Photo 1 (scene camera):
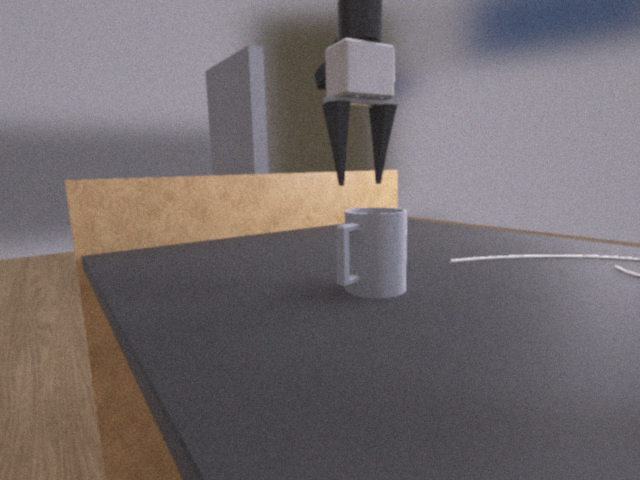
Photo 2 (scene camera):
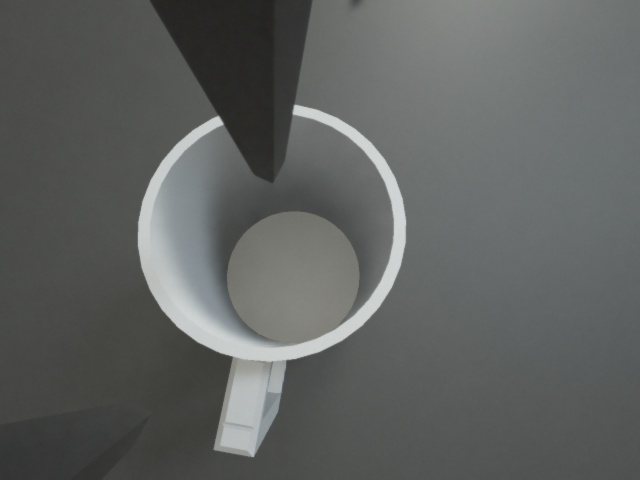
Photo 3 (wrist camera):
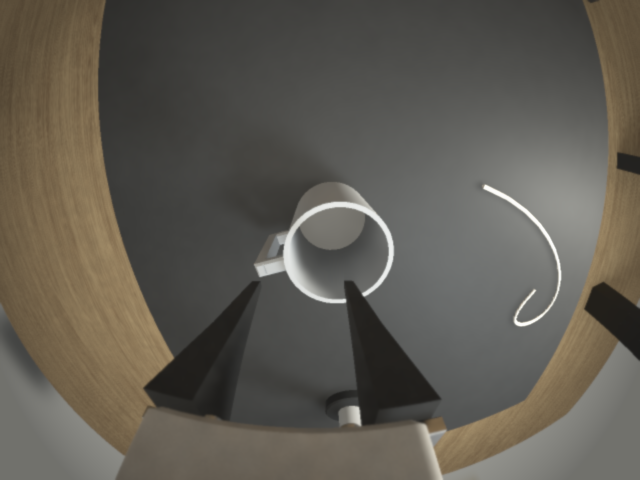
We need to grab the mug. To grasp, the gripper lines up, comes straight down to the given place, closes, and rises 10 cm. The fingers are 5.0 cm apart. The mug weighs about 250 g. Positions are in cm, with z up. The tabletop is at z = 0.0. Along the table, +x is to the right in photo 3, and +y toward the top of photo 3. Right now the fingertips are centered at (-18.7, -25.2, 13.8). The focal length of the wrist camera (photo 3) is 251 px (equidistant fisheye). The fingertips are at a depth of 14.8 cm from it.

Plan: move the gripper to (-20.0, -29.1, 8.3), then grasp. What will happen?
A finger hits the mug on the way in.

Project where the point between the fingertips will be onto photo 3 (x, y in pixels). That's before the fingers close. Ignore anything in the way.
(291, 290)
